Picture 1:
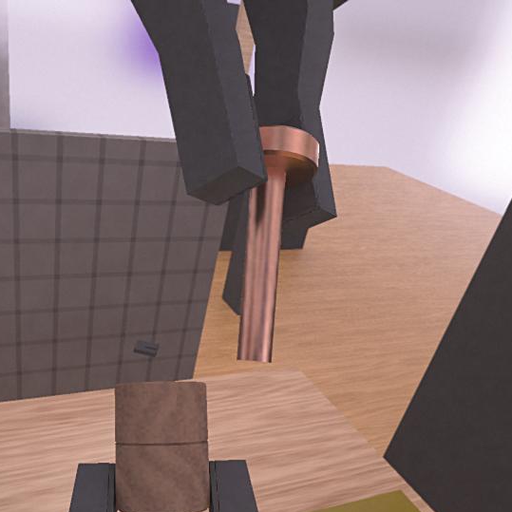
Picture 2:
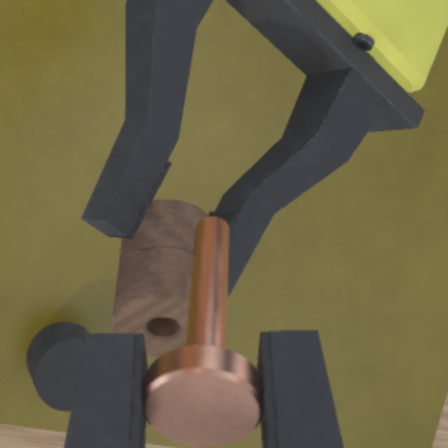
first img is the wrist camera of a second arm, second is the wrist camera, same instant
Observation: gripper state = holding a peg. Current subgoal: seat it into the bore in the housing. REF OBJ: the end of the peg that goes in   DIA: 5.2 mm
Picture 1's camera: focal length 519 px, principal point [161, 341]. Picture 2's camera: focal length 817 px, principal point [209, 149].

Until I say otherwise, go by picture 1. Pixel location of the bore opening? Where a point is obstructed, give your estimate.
[160, 383]

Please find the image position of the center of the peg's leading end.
[253, 361]

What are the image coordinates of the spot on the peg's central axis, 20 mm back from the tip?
[263, 232]

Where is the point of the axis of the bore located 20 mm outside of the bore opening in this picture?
[158, 286]

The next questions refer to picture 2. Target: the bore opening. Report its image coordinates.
[162, 329]

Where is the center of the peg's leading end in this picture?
[212, 229]

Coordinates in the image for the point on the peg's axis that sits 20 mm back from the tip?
[206, 326]

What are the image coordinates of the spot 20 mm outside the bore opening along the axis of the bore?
[156, 433]

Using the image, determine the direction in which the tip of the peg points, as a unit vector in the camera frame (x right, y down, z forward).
[0.04, -0.57, 0.82]

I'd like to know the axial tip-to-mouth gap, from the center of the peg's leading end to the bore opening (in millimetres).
1.8

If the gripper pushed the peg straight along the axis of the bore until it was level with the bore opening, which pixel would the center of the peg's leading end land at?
[212, 221]

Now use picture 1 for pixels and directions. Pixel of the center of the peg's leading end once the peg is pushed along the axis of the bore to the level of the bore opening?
[254, 373]

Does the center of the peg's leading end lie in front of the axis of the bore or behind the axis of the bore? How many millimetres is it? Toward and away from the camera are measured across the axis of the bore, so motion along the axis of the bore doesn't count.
24.4 mm in front

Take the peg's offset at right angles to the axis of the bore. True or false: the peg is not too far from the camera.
True

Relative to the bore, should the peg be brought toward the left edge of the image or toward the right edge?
It should be brought toward the left edge.

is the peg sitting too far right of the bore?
yes

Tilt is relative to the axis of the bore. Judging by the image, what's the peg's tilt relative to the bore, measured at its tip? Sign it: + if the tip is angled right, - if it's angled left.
-7°

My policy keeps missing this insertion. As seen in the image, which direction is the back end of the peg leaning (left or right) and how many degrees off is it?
Right, 7 degrees

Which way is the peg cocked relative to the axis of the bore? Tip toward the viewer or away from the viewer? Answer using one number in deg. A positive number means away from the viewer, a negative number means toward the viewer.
+3

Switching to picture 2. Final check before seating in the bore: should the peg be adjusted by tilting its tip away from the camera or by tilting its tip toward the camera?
It should be adjusted by tilting its tip 7° toward the camera.

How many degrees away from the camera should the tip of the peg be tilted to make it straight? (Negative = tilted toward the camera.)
-7°
